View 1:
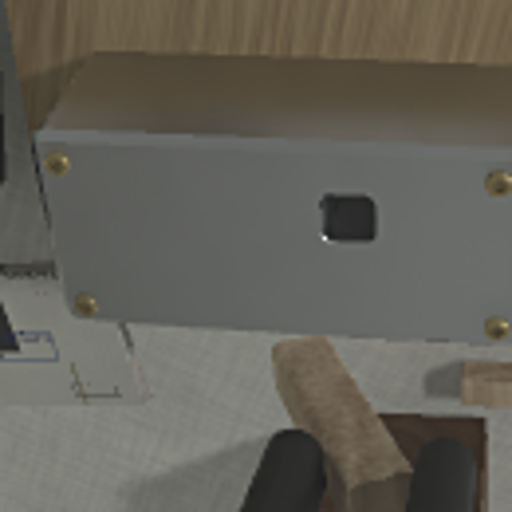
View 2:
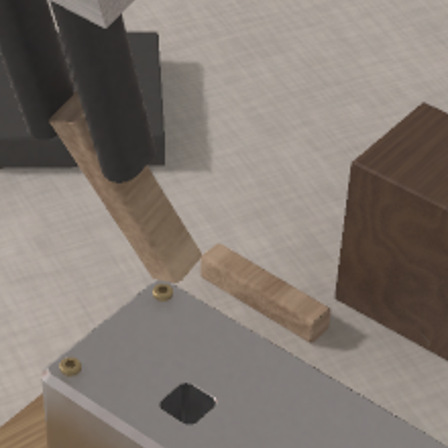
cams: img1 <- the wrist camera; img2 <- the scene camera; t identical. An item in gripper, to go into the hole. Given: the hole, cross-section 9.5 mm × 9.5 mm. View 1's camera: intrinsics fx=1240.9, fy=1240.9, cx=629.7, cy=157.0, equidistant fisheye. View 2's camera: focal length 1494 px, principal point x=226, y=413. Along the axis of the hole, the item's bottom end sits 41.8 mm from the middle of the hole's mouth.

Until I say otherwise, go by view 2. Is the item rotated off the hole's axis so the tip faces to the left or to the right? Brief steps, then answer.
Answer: Tip at x=177, y=266
30 mm back along its center line: x=99, y=144
If it were straight, that would be at x=179, y=138
The difference has a component of 80.8 px to the left
At about 5.76 px/mm, that's 80.8 / 5.76 = 14.0 mm
Its back end leans asin(14.0 / 30) = 28° that way, so its tip points to the right
So: Right
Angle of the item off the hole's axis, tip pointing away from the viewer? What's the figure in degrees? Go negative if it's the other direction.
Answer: -5
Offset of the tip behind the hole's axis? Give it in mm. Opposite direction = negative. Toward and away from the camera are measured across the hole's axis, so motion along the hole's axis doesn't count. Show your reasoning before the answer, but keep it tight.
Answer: View 2: tip at x=177, y=266, hole at x=187, y=402
View 1: tip at x=302, y=364, hole at x=348, y=219
Let g be the gap along the axis, d the offset away from view 2's camera, and s the offset to the right in view 2
s ≈ -2.5 mm
In view 2 it looks 25.5 mm out along the axis: 0.67 g + 0.74 d = 25.5
In view 1 it looks -1.3 mm across the axis (right is positive): 0.81 d - 0.58 s = -1.3
Solving: g = 41.8 mm, d = -3.4 mm
So: -3.4
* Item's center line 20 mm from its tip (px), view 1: x=340, y=431
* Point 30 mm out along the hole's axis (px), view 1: x=319, y=333
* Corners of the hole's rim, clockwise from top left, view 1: x=318, y=194, x=374, y=196, x=377, y=243, x=322, y=241
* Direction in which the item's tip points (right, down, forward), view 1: [-0.46, -0.27, 0.84]
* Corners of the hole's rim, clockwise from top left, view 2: x=155, y=404, x=184, y=379, x=219, y=401, x=190, y=427
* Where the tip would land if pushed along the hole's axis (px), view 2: x=175, y=414
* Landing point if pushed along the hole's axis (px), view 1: x=345, y=198
